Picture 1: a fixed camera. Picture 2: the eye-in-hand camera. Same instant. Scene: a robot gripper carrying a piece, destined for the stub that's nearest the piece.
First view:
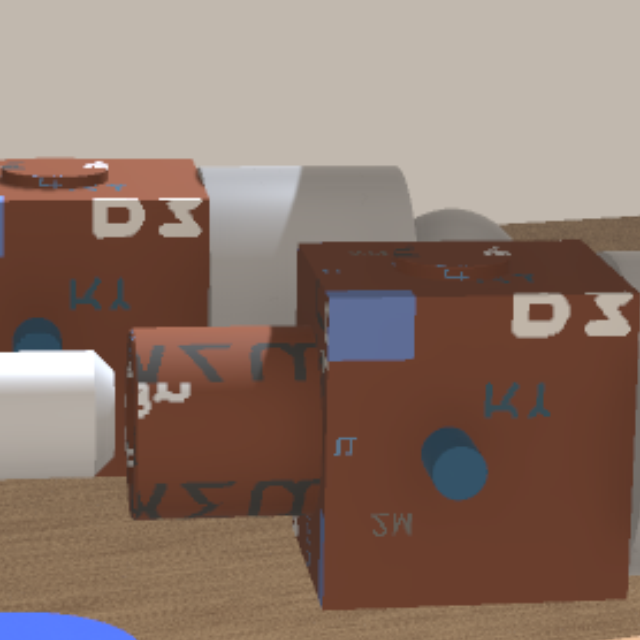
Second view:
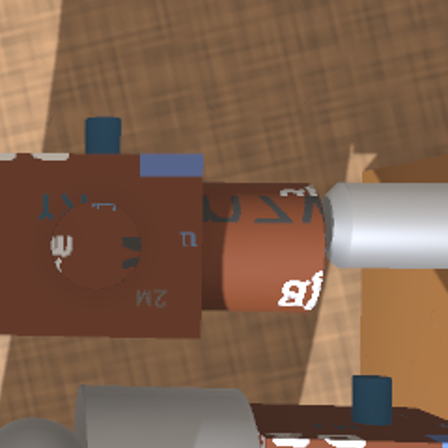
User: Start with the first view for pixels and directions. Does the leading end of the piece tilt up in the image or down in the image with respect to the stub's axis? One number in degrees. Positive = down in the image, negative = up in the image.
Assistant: 0

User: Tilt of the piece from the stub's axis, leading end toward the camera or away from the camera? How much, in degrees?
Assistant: 0°

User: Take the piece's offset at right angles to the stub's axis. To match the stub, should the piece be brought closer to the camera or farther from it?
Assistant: Closer

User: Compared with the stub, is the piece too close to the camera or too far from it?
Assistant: Too far

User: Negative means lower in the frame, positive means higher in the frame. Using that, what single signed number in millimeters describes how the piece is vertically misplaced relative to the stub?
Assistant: -1 mm

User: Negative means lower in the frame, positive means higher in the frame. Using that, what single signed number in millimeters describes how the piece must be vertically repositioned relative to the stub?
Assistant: +1 mm
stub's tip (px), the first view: [113, 413]
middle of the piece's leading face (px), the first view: [130, 423]
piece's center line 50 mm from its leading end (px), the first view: [608, 412]
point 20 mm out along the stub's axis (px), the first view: [312, 408]
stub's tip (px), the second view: [324, 224]
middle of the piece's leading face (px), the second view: [307, 247]
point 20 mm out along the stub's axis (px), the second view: [186, 223]
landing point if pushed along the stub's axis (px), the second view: [320, 247]
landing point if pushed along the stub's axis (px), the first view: [111, 424]

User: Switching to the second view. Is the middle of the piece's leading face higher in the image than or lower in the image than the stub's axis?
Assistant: lower

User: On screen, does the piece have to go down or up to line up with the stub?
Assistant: Up
